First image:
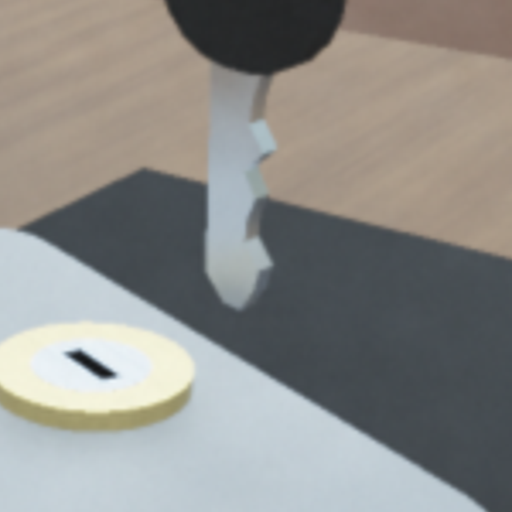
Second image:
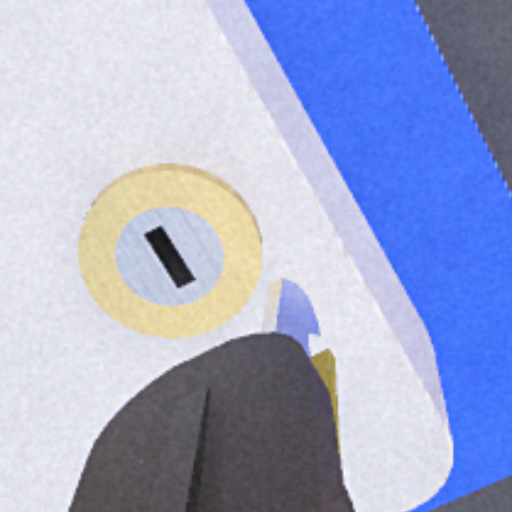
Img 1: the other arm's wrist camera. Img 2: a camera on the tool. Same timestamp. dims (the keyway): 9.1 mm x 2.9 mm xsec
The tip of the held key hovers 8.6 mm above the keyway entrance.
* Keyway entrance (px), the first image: (91, 365)
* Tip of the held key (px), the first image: (238, 303)
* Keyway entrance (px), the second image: (169, 257)
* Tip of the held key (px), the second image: (296, 295)
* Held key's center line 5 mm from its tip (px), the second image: (294, 313)
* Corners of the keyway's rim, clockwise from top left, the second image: (142, 233), (161, 224), (196, 279), (177, 289)
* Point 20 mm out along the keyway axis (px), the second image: (154, 324)
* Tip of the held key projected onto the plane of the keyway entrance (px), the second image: (296, 268)
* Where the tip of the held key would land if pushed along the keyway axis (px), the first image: (233, 368)
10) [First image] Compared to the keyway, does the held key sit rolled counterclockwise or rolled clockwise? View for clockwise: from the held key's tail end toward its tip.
Counterclockwise
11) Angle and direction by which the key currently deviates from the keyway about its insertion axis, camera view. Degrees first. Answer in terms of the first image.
8° counterclockwise
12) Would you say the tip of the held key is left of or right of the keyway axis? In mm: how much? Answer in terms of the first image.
Right, 17 mm
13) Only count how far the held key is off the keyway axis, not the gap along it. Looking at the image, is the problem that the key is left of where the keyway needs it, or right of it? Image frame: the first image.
It's right of it.
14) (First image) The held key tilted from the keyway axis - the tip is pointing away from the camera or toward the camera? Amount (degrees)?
Away, 2°
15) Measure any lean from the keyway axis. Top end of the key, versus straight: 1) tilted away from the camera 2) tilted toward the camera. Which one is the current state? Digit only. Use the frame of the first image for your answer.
2
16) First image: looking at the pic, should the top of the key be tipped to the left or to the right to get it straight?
right
